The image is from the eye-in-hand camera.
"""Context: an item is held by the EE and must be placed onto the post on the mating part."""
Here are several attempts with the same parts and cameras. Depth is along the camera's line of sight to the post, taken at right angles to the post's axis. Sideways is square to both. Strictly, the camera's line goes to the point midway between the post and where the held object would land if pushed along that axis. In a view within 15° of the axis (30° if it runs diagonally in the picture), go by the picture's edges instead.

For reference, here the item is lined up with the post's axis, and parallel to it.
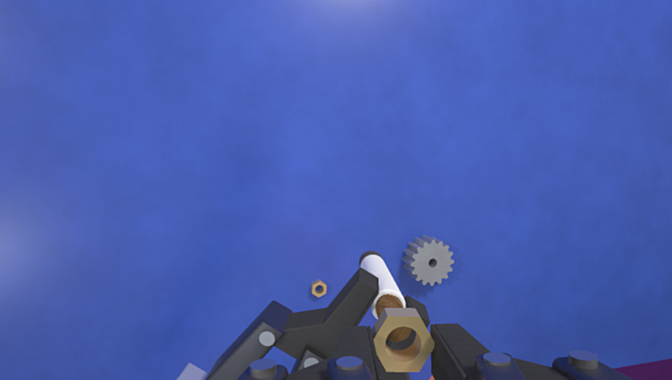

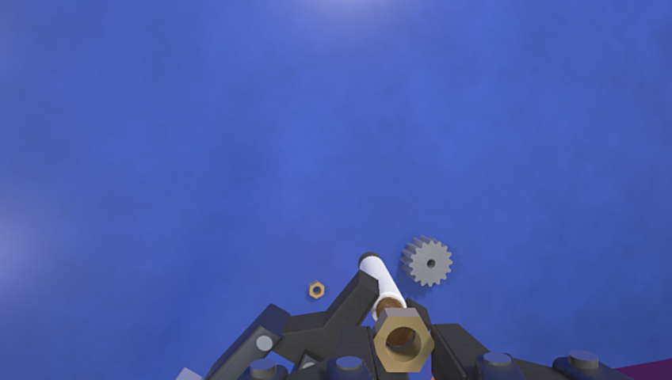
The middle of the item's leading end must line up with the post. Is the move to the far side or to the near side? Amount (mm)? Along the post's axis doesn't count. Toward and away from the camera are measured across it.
0.0 mm

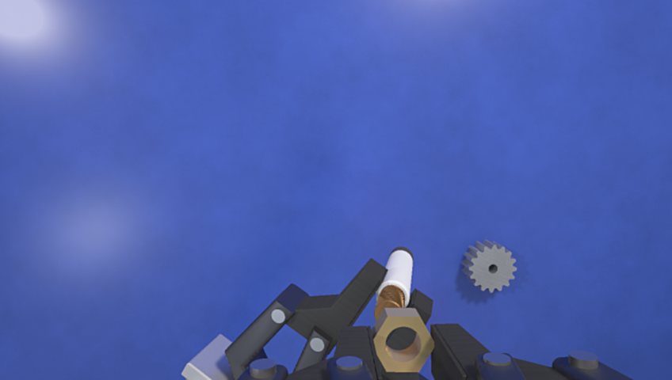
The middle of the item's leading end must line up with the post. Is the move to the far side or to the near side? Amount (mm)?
Near side, 0.8 mm
